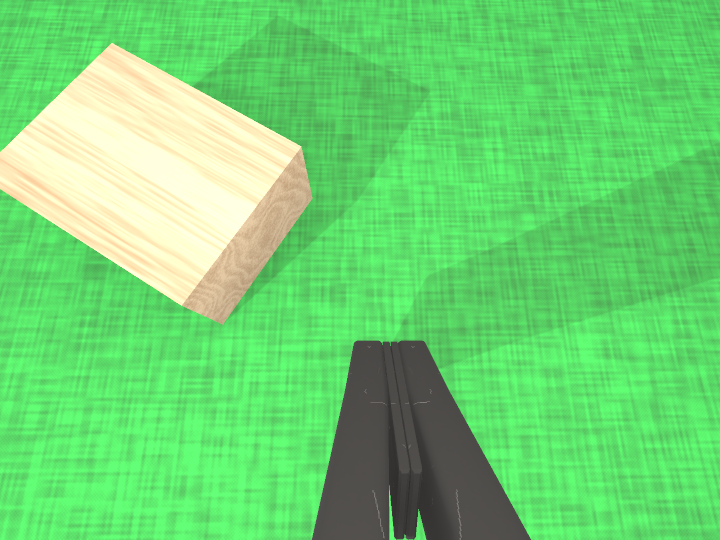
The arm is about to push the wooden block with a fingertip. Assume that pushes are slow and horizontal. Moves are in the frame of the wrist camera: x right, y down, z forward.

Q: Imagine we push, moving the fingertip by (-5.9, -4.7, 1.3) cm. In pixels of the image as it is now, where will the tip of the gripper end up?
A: (194, 204)

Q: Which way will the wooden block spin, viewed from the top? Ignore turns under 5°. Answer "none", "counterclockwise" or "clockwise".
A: none
